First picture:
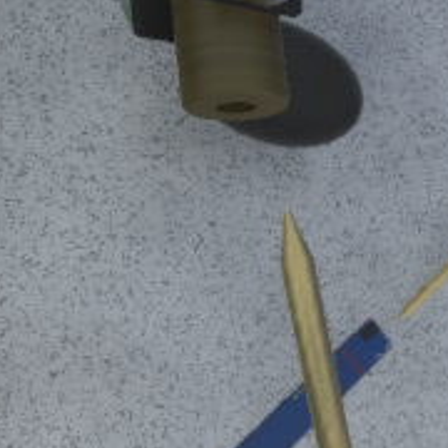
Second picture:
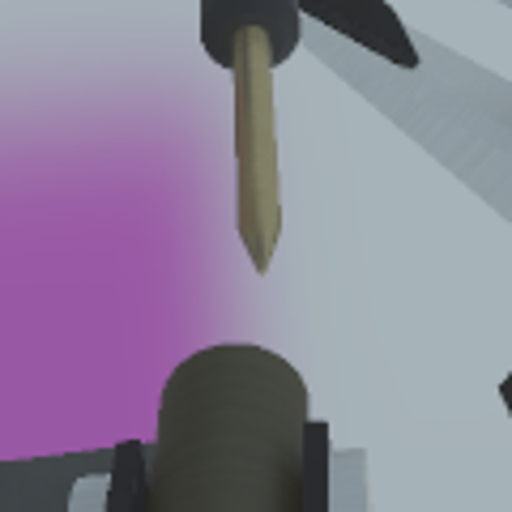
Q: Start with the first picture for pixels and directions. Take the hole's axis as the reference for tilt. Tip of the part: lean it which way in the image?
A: Right

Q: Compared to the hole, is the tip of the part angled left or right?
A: Left.

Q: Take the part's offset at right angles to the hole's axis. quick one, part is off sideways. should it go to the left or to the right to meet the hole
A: to the left

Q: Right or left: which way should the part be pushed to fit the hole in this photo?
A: It should be pushed to the left.

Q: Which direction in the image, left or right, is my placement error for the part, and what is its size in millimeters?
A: Right, 4.8 mm

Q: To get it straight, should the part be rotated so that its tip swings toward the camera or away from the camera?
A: Away from the camera
